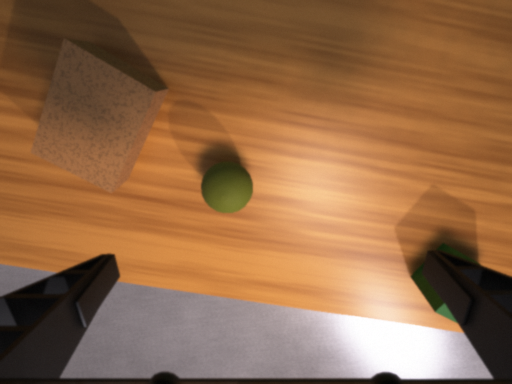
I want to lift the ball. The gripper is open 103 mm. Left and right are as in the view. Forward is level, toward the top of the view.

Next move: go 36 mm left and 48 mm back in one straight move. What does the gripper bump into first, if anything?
Nothing
